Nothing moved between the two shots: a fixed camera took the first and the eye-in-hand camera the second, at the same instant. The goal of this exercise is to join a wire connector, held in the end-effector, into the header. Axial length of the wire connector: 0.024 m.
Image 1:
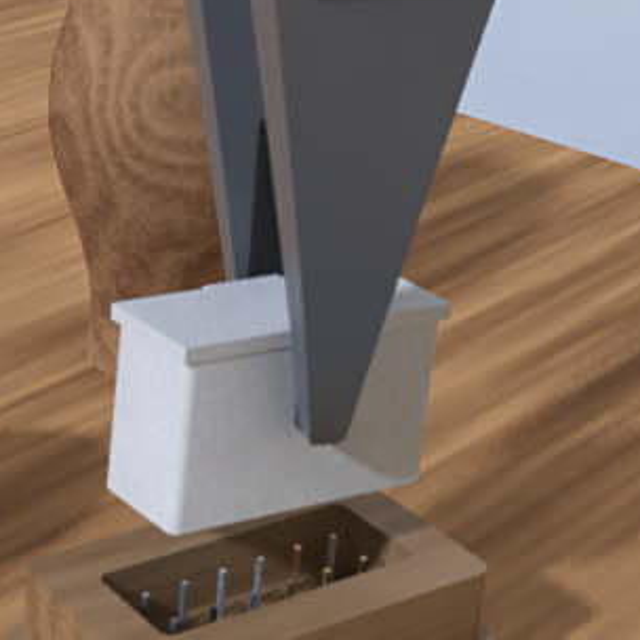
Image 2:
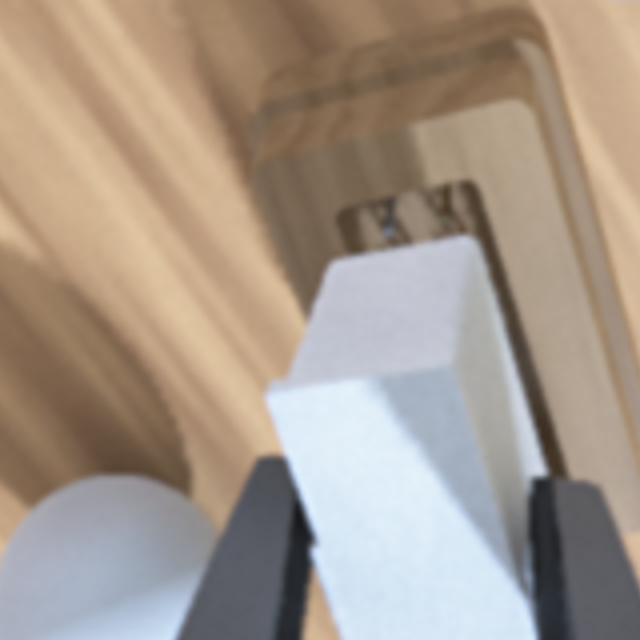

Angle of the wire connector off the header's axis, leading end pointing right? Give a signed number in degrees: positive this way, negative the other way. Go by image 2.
4

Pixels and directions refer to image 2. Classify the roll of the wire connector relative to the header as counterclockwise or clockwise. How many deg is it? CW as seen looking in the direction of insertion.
Clockwise, 1°

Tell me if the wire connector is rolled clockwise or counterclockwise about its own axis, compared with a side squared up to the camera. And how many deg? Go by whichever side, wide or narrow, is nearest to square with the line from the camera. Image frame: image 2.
Counterclockwise, 23°

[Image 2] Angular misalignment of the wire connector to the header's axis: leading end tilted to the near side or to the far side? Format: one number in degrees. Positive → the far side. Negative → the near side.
3

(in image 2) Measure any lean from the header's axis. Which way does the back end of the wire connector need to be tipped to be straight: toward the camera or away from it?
The back end needs to be tipped away from the camera.

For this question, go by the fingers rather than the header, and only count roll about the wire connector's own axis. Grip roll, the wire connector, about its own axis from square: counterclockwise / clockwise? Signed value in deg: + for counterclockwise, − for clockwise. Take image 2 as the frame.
19
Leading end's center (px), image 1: (264, 484)
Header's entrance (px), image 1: (257, 565)
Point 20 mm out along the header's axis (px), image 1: (269, 425)
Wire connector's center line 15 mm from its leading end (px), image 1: (276, 372)
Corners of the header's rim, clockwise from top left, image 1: (96, 576), (339, 501), (415, 555), (165, 638)
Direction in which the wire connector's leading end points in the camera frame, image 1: [-0.06, 0.97, 0.24]
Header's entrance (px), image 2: (457, 355)
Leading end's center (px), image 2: (454, 424)
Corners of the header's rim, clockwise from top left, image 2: (331, 210), (475, 175), (575, 491), (441, 513)
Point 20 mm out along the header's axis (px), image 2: (452, 479)
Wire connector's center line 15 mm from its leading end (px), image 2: (439, 521)
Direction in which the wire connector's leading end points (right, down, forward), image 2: [0.23, -0.40, 0.89]
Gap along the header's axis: 11.7 mm
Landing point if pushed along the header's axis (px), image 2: (457, 355)
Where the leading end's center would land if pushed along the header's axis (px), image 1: (257, 566)

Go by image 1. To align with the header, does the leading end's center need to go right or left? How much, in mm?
0.0 mm
